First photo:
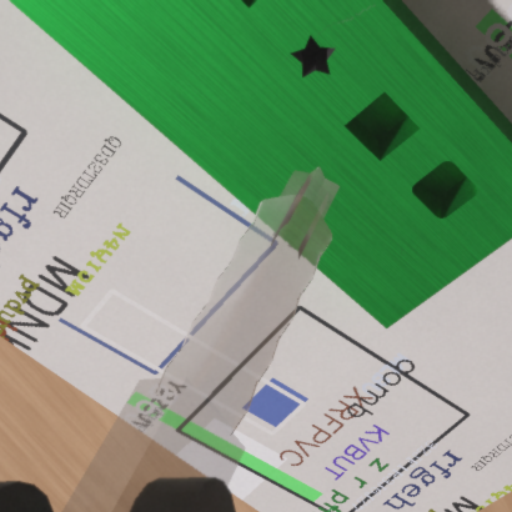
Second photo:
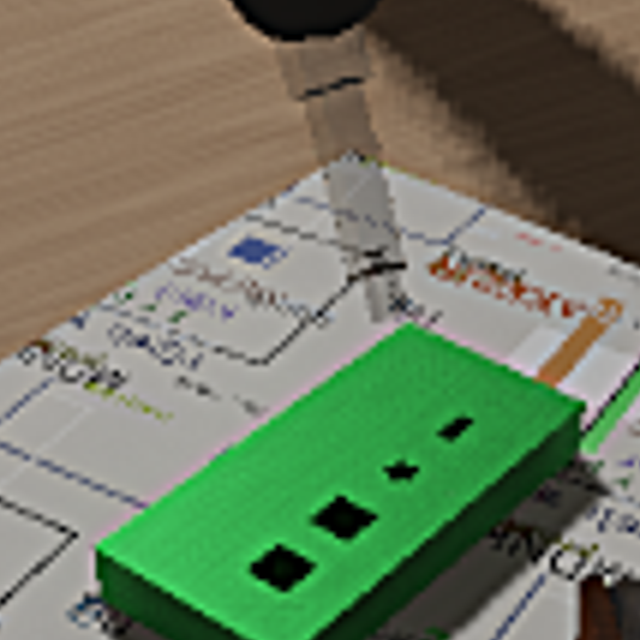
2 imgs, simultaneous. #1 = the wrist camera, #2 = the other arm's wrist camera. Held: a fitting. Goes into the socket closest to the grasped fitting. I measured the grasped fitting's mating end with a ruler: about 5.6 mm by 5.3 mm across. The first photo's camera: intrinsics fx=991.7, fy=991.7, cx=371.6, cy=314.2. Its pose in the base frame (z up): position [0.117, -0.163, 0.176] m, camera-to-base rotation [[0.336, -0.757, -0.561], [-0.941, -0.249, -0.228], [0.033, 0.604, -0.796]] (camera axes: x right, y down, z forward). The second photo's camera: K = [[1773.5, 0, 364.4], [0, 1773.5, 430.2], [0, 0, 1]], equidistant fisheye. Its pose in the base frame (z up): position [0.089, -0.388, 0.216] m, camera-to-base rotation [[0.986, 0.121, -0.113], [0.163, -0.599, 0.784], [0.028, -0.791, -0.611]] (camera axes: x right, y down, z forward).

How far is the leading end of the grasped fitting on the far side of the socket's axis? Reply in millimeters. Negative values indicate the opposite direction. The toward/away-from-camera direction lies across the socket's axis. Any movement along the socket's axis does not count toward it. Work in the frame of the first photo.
3.0
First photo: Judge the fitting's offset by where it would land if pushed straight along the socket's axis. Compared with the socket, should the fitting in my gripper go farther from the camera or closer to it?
It should go closer to the camera.
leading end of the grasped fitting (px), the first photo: (316, 183)
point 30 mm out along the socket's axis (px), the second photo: (409, 309)
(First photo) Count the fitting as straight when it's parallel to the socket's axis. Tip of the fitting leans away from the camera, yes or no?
No
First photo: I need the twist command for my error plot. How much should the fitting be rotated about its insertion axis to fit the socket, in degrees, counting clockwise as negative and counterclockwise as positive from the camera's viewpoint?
17.2°
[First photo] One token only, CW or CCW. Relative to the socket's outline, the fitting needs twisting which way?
CCW
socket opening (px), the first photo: (313, 58)
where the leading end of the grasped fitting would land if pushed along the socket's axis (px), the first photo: (318, 78)
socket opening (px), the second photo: (401, 472)
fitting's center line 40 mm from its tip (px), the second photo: (320, 47)
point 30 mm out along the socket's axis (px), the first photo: (310, 162)
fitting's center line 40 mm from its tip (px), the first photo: (167, 464)
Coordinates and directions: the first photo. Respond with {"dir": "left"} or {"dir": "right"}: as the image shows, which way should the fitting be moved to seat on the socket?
{"dir": "left"}
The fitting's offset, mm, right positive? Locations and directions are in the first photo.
0.8 mm
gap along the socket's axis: 29.3 mm
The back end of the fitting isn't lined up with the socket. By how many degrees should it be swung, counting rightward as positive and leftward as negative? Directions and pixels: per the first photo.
+19.0°
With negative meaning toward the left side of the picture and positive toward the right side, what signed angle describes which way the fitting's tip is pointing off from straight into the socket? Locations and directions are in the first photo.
+19.0°
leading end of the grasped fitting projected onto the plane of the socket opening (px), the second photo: (382, 476)
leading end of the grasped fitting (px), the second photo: (389, 317)
